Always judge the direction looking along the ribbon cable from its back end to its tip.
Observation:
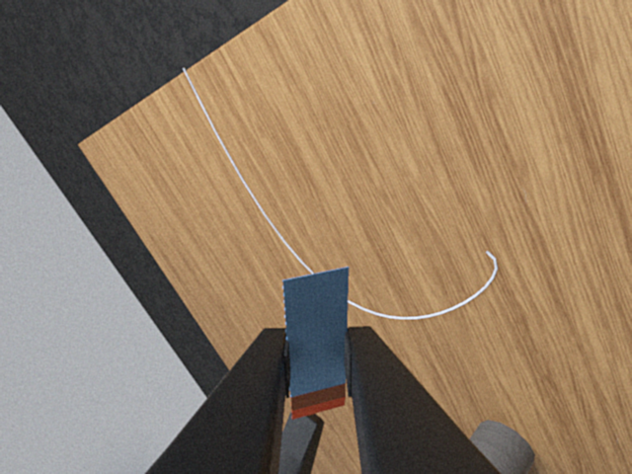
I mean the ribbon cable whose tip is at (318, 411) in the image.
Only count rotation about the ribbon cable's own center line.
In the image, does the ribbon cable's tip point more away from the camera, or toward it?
away

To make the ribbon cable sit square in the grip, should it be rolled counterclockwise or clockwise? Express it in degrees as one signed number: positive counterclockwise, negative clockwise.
-16

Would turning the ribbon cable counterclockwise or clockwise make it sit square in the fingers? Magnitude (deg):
clockwise, 16°
